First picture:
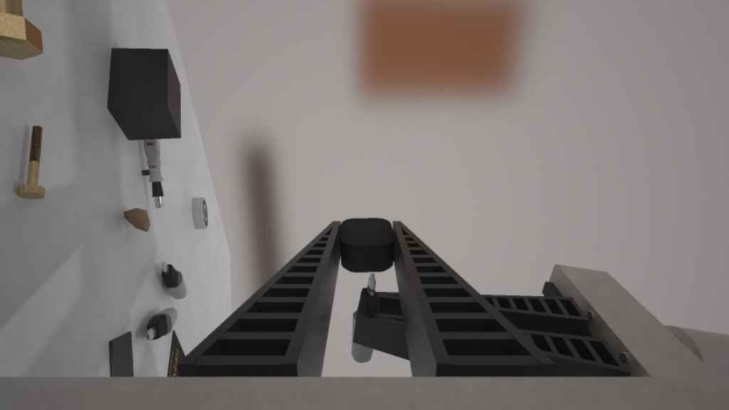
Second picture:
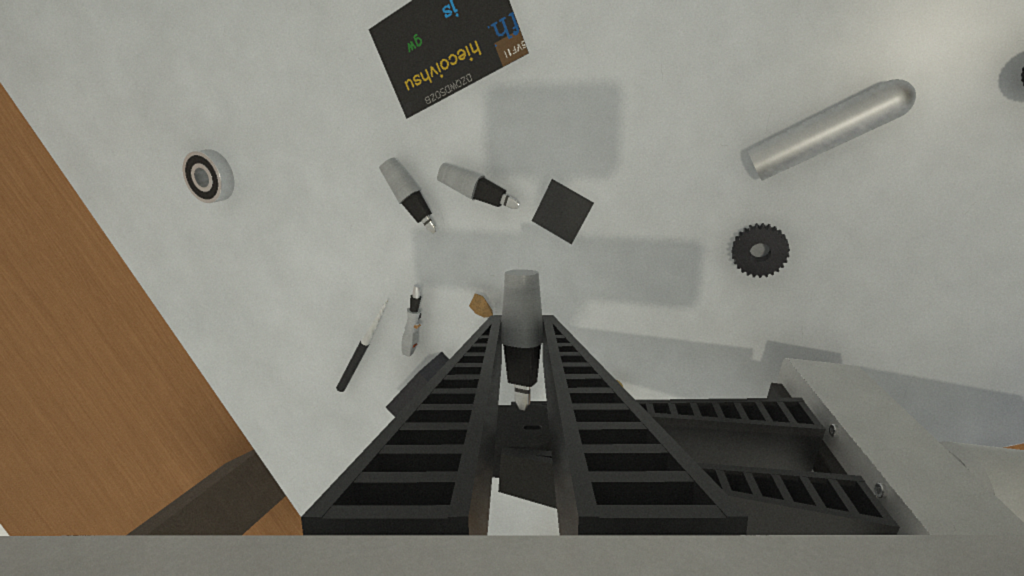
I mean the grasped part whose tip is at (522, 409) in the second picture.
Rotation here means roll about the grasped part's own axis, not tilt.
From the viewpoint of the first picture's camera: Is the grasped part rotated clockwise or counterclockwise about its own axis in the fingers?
counterclockwise
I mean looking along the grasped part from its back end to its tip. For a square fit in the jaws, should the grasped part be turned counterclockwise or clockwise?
counterclockwise
